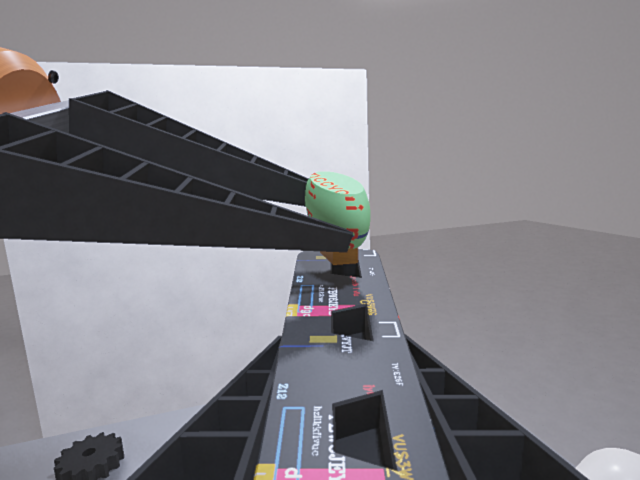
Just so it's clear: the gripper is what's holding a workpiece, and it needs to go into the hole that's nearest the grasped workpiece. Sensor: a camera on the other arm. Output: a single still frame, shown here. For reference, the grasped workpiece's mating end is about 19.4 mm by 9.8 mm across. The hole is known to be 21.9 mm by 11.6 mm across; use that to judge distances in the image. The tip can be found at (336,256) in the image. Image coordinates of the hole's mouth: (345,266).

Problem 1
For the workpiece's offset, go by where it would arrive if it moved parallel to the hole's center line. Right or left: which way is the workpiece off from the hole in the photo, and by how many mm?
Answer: Left, 4 mm

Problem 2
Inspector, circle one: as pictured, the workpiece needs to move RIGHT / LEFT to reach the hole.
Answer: Right

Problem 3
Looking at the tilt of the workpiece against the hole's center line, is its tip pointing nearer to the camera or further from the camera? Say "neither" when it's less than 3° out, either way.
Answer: further

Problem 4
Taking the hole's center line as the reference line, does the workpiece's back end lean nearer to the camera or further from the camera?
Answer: nearer

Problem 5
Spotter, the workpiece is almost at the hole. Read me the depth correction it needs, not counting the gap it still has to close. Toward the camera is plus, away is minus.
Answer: -4 mm

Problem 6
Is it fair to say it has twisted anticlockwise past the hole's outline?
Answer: Yes

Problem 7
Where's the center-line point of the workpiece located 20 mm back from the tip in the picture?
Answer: (336,212)

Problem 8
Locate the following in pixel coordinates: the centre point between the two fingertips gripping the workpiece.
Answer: (347,221)

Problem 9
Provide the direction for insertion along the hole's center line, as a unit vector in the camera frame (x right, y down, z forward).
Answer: [0.02, 0.94, 0.34]

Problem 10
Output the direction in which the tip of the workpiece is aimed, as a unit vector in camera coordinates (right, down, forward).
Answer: [0.03, 0.90, 0.44]

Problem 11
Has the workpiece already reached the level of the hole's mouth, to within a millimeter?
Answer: no

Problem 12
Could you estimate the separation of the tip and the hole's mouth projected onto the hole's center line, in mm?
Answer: 6

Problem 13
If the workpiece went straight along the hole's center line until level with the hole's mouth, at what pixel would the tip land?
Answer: (336,270)
